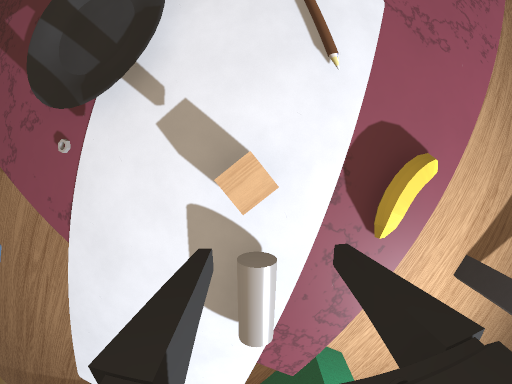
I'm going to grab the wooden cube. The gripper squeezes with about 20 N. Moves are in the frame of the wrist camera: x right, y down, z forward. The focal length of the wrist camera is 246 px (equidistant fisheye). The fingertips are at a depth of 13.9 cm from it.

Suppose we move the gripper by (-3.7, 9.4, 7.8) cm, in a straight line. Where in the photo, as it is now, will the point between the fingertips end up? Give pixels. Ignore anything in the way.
(229, 326)

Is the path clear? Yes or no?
No
